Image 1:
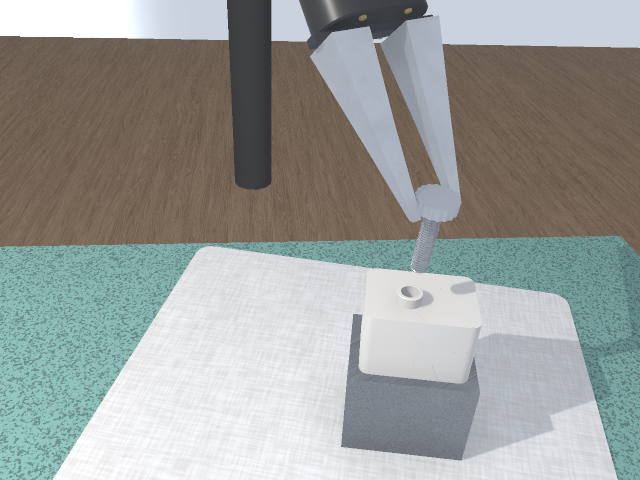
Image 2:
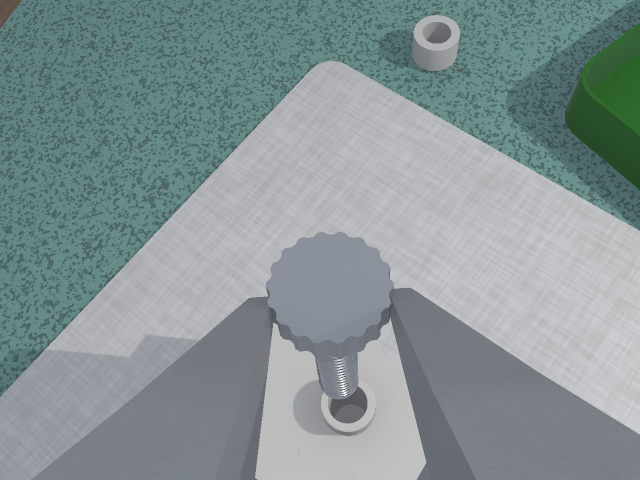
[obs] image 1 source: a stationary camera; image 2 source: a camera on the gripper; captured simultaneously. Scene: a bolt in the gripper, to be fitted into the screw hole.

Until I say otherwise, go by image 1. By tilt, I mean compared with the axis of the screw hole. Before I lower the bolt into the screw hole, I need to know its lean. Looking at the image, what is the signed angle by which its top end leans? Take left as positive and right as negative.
-4°
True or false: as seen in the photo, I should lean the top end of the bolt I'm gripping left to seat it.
True
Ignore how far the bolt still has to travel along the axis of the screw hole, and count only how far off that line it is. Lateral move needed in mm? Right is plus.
-3 mm
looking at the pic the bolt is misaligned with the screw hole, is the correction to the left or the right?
to the left
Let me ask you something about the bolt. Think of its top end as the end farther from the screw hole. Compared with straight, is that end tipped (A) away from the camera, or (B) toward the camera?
B
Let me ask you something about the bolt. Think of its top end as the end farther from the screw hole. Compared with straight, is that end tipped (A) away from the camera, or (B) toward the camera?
B
